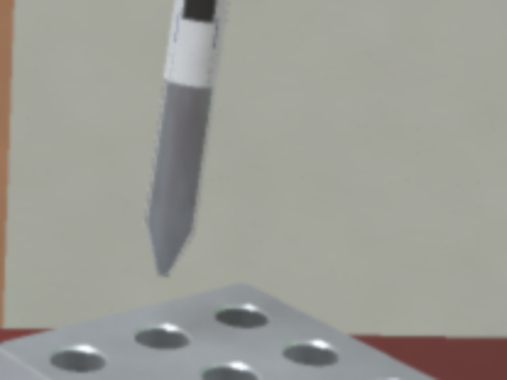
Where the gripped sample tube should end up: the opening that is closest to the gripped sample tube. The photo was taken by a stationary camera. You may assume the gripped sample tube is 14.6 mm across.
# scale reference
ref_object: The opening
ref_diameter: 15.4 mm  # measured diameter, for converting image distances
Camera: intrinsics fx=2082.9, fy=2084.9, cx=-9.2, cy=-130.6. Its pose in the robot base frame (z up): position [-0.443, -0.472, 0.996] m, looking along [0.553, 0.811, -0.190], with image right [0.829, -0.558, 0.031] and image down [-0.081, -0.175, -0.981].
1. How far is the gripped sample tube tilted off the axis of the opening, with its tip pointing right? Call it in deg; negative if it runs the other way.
-5

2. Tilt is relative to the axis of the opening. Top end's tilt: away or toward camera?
away

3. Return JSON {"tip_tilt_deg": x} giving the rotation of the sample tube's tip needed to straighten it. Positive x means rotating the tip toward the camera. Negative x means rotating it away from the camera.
{"tip_tilt_deg": -8}

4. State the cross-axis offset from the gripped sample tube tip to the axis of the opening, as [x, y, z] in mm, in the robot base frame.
[-0.1, -1.3, 0.0]

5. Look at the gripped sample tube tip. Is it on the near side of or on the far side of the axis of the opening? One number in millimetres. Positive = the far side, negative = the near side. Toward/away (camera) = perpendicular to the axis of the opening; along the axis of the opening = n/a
1

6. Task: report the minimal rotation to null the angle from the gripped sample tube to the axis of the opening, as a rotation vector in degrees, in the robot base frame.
[3, -9, 0]

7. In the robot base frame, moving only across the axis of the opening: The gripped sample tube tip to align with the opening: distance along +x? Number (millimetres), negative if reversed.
0

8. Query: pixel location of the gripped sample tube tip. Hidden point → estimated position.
(162, 274)

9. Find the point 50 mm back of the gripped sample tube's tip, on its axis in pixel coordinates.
(187, 99)

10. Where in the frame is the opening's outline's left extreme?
(135, 335)

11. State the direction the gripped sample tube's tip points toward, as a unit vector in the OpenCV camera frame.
[-0.13, 0.99, 0.07]

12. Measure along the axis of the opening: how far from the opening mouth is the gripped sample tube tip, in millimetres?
18 mm

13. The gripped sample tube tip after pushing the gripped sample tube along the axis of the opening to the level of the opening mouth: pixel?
(159, 335)

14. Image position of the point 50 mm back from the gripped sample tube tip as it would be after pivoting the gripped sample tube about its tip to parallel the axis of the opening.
(171, 102)
